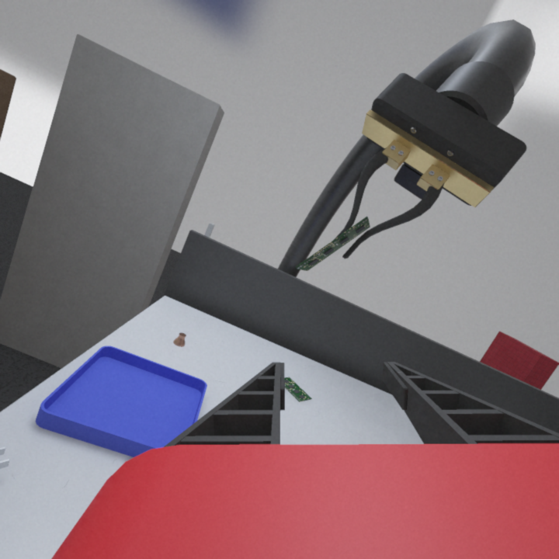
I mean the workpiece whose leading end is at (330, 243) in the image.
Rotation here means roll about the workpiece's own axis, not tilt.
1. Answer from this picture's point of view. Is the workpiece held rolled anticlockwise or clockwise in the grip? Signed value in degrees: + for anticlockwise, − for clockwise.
-17.0
